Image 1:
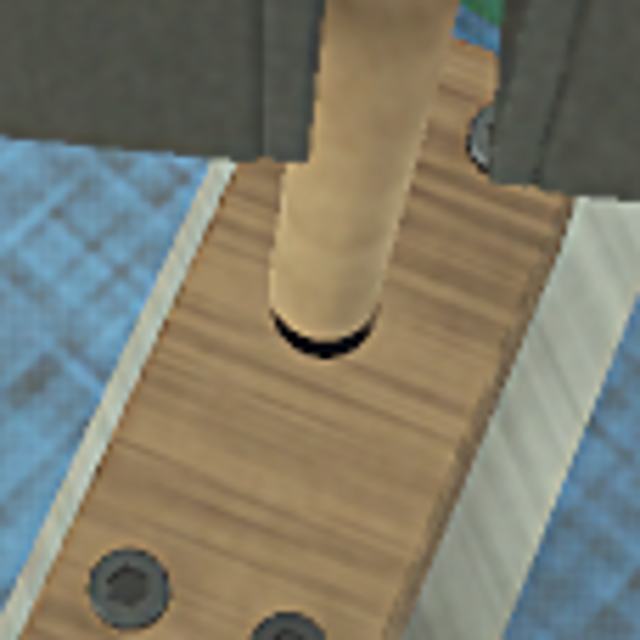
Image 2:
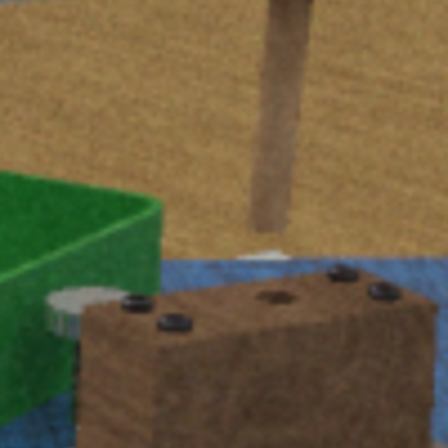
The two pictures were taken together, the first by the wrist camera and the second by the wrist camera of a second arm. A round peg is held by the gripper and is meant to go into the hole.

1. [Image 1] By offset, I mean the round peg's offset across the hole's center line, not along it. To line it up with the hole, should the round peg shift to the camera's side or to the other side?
the other side

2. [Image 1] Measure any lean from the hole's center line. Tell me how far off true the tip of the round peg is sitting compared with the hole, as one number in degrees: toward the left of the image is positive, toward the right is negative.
4°

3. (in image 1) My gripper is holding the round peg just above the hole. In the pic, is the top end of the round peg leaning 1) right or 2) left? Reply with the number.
1
